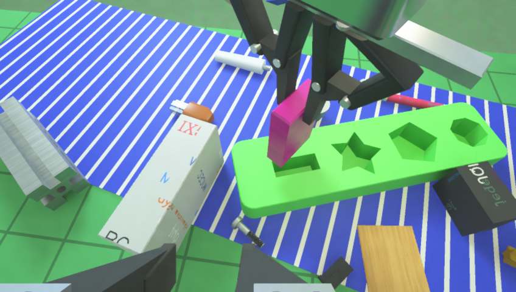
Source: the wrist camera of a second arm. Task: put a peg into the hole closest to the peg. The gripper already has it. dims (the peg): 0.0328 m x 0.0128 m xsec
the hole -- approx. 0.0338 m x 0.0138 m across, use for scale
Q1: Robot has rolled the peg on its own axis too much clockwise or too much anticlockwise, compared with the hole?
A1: anticlockwise
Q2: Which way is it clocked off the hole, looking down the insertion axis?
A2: Counterclockwise
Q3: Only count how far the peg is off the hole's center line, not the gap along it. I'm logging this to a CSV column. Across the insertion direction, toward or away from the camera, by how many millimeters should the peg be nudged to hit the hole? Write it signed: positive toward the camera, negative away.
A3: 6
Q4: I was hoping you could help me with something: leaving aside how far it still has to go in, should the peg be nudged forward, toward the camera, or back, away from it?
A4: forward
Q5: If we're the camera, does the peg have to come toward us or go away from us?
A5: toward us
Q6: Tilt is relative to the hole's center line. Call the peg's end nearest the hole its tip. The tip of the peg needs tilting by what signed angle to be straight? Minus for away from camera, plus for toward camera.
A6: +3°
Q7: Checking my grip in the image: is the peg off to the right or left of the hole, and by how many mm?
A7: Left, 8 mm
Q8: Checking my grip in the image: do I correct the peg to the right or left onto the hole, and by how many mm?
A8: Right, 8 mm
